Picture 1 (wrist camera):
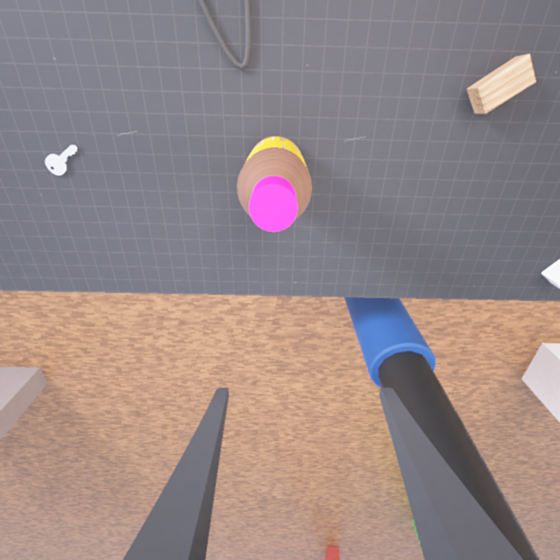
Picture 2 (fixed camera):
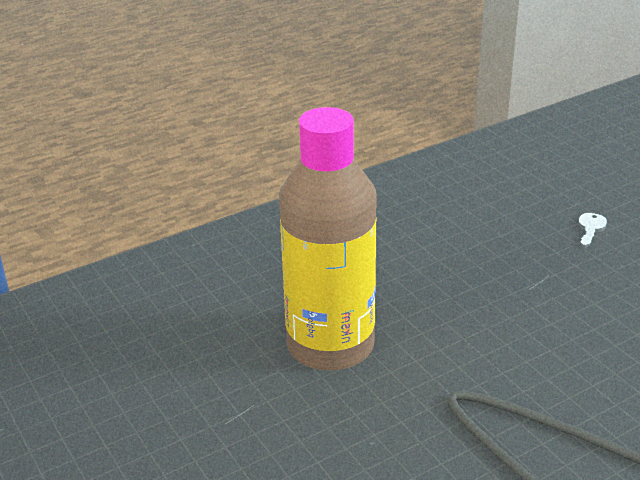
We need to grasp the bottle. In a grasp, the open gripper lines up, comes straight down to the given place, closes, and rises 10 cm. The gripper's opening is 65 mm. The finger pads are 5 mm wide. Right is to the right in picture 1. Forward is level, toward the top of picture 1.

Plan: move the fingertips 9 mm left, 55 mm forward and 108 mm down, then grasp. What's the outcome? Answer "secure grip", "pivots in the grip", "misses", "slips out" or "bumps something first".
secure grip

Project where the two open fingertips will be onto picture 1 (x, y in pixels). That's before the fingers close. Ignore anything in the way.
[231, 197] and [332, 197]

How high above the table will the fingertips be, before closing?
125 mm

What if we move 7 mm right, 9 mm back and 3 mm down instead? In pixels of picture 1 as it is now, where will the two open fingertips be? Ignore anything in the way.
[246, 398] and [389, 398]

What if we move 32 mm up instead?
[214, 467] and [406, 467]

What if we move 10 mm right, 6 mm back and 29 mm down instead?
[256, 353] and [381, 353]

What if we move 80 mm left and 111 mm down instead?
[142, 270] and [230, 270]
